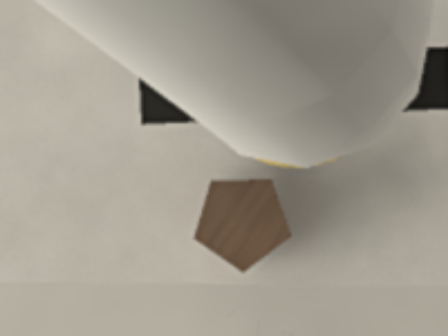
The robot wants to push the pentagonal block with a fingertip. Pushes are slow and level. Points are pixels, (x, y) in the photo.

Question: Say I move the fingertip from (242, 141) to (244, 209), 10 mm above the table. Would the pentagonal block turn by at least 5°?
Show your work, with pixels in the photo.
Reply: In the photo, it goes mostly down.
The center of mass is at (243, 221).
The push's line passes through the center of mass.
Pushing down, through the center of mass, slides it with almost no turn.
Answer: No
